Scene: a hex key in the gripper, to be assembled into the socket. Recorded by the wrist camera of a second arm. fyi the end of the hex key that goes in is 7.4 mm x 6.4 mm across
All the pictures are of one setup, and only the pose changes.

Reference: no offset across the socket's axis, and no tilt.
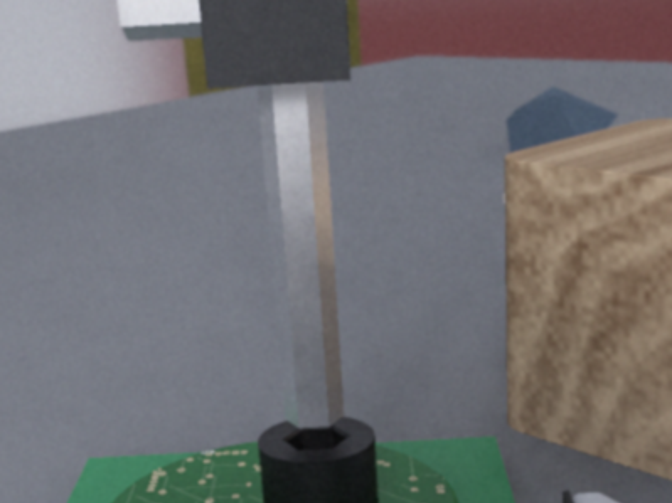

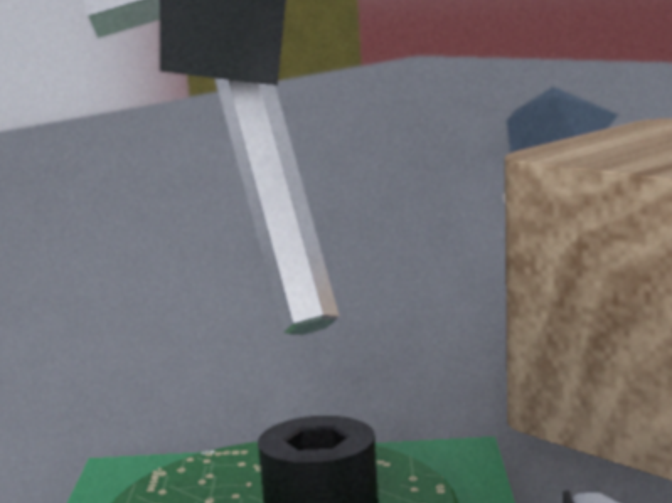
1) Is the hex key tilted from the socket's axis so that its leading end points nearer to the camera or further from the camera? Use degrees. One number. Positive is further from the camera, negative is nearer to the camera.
-32
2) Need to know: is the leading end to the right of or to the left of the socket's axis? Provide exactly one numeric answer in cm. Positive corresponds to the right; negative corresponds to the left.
+0.05
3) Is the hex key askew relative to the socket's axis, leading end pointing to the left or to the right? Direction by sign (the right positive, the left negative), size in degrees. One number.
+11
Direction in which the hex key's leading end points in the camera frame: [0.26, 0.95, -0.18]

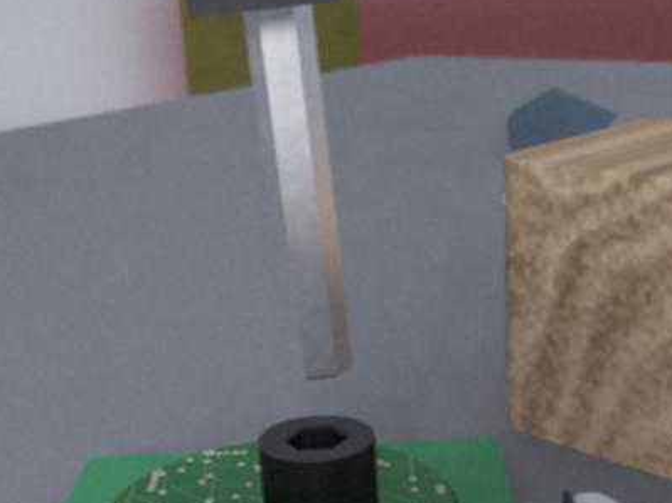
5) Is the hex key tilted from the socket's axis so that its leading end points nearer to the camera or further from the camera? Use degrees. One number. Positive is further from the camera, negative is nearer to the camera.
0
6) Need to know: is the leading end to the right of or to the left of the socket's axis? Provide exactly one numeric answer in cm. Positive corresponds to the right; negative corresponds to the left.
+0.13
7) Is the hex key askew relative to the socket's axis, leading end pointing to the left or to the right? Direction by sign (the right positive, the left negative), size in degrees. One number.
+3
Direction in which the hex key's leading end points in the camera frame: [0.11, 0.93, 0.36]

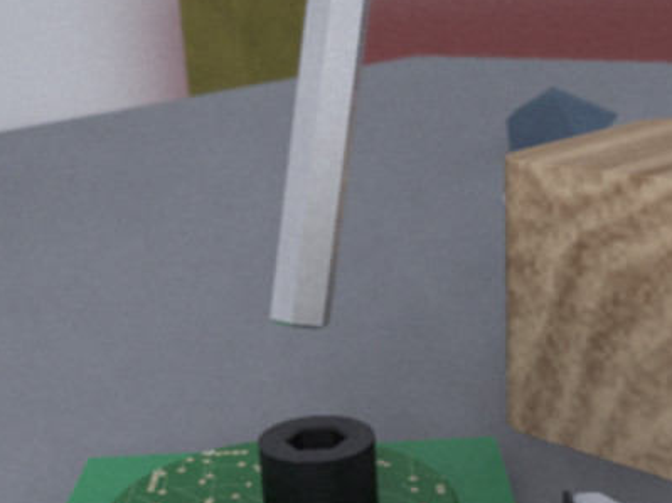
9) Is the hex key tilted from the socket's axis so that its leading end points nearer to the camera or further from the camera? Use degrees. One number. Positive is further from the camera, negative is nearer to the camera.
-11
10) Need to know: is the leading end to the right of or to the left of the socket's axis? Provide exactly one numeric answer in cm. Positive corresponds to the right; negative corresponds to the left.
-0.10
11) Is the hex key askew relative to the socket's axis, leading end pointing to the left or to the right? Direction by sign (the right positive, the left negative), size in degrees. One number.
-11
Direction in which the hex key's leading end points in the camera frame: [-0.13, 0.98, 0.17]

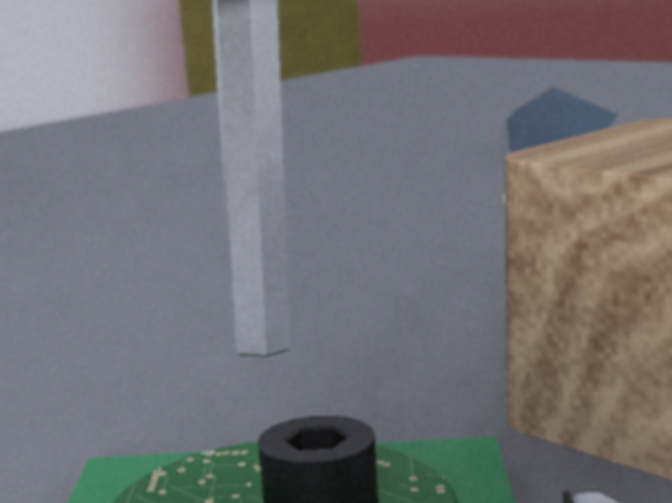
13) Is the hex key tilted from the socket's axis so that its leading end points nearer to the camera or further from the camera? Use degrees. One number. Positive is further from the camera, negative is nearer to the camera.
-1
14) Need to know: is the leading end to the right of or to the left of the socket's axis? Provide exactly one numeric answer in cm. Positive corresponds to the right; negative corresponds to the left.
-0.58
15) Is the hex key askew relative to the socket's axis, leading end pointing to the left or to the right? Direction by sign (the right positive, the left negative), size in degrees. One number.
-2
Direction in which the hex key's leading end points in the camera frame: [0.02, 0.94, 0.34]

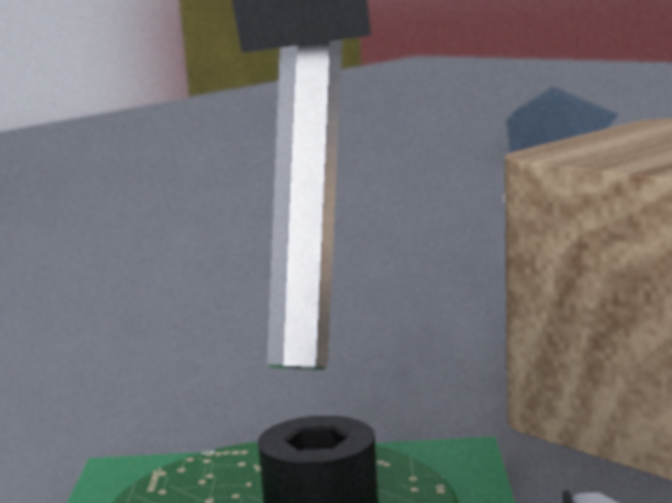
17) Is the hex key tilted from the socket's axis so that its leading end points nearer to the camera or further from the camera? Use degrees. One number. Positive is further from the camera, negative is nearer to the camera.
-20
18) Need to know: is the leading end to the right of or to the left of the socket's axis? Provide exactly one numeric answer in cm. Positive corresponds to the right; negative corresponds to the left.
-0.17
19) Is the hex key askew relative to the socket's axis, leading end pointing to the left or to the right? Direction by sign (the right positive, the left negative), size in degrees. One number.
-7
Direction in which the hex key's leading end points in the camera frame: [-0.04, 1.00, 0.03]

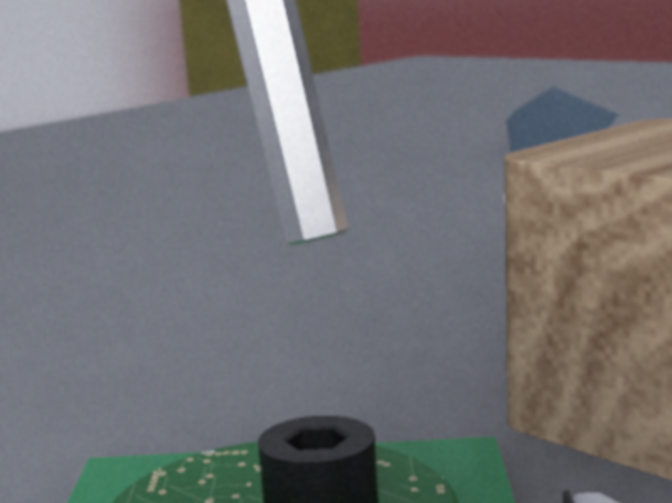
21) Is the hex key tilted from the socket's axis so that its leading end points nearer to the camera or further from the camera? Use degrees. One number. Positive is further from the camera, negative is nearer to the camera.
-11
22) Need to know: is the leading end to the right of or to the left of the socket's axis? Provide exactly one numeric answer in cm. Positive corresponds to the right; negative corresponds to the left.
+0.19
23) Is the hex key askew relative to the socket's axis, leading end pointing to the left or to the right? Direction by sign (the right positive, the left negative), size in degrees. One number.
+9
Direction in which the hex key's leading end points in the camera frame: [0.23, 0.96, 0.17]

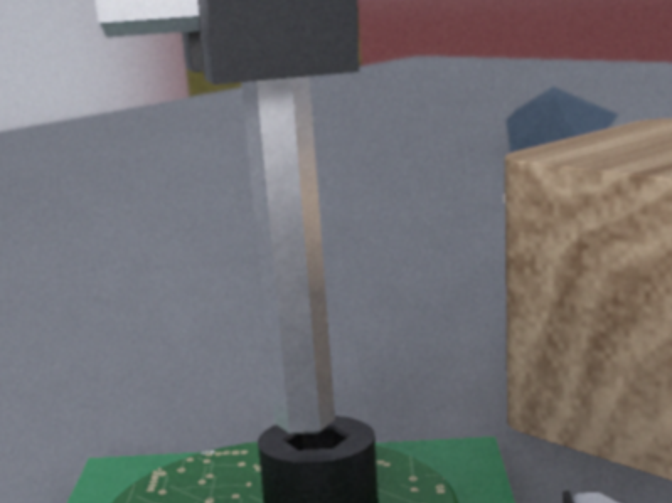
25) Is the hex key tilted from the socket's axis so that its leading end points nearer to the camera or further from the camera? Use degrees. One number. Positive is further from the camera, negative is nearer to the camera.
+1
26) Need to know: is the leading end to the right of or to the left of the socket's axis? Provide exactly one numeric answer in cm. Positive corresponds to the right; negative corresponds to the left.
-0.12
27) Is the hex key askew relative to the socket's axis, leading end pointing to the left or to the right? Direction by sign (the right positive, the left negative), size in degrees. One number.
+1
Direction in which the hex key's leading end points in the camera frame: [0.07, 0.92, 0.38]
